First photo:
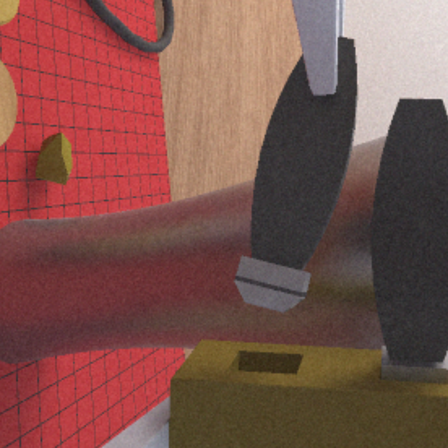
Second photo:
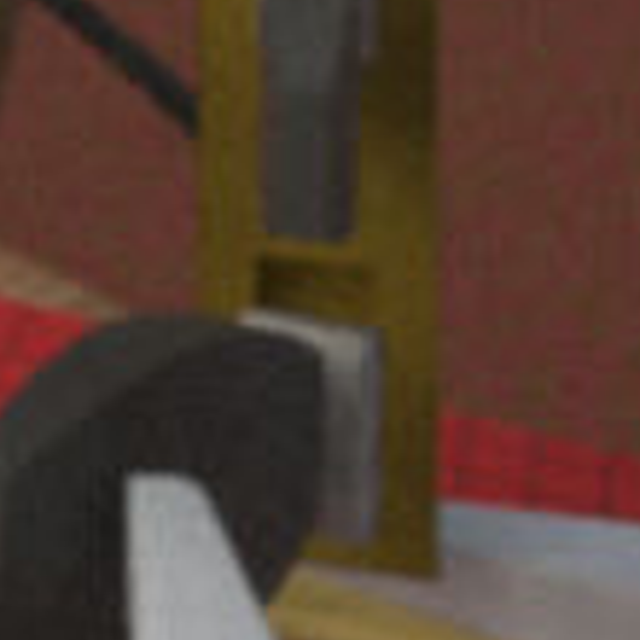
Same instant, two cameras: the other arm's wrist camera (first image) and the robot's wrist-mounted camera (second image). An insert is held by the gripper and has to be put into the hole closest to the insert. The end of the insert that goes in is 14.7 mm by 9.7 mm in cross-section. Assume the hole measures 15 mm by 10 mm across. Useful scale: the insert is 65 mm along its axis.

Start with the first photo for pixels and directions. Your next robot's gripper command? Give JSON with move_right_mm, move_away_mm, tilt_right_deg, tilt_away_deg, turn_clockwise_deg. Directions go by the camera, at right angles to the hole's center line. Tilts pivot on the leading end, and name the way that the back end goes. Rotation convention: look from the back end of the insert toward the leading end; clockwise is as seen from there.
{"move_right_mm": 0.3, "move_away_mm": 1.8, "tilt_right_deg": -14, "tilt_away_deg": -16, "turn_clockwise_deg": 0}

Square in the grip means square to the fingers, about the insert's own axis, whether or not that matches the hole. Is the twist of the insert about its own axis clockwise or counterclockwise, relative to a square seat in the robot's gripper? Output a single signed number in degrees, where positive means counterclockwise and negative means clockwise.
-4

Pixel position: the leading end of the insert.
(266, 307)

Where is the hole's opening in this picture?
(266, 362)

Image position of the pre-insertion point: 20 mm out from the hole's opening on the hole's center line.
(268, 271)

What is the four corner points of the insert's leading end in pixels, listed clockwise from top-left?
(245, 302), (250, 302), (286, 311), (283, 312)

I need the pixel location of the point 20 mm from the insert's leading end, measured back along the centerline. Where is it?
(290, 216)

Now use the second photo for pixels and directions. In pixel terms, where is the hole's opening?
(314, 349)

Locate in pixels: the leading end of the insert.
(335, 411)

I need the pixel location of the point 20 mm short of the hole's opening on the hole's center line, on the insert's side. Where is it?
(310, 446)

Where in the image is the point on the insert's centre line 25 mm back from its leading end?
(223, 459)

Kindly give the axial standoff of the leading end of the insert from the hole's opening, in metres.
0.0128

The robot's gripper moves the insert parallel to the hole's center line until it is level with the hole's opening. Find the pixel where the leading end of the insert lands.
(336, 352)

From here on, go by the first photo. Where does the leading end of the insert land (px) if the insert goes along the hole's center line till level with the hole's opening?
(265, 365)
